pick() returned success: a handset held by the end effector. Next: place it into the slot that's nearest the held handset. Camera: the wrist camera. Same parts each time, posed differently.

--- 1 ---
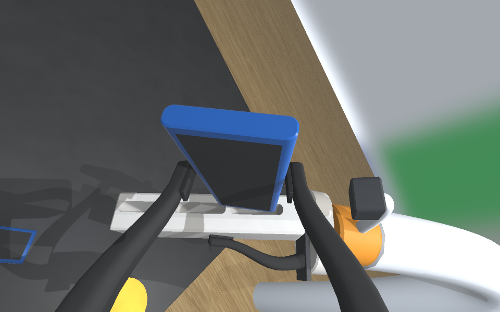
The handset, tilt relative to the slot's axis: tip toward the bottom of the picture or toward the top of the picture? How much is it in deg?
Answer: 2° up
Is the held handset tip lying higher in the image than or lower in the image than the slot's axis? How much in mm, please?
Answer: 2 mm lower
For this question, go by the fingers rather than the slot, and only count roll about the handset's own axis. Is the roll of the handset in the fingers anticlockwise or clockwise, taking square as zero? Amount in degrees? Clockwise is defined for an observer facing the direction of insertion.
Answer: 7° clockwise
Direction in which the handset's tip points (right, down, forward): [0.03, 0.41, 0.91]

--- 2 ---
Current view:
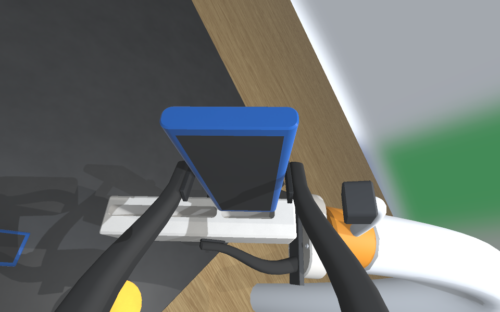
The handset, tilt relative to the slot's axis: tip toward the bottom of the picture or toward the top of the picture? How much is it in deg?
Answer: 0°
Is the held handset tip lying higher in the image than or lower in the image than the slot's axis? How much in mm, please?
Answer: 0 mm
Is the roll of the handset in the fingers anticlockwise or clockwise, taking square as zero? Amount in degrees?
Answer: 0°
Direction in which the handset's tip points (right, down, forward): [0.03, 0.43, 0.90]

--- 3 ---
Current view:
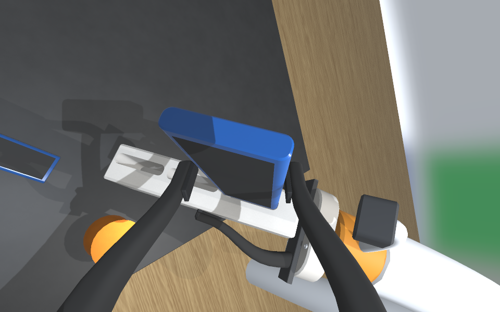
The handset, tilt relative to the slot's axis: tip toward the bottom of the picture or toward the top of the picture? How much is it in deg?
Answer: 0°
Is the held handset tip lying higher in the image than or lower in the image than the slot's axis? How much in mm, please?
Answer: 0 mm
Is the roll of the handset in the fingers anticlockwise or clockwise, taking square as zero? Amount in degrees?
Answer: 16° clockwise
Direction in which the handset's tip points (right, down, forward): [0.06, 0.34, 0.94]
